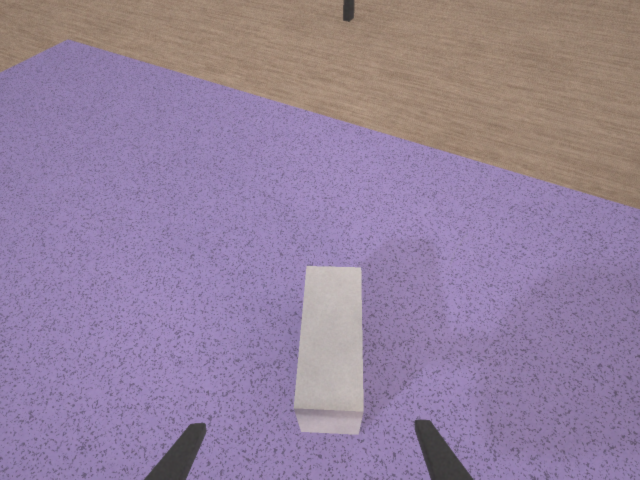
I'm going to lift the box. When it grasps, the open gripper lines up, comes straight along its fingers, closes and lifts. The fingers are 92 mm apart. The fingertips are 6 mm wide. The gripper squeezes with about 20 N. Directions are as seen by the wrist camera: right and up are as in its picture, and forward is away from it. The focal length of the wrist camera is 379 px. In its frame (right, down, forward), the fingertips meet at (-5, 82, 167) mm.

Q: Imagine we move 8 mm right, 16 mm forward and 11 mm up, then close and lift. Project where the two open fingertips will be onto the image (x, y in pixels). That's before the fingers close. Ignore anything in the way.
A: (232, 388) and (422, 385)

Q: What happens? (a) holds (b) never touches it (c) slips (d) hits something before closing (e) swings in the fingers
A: a
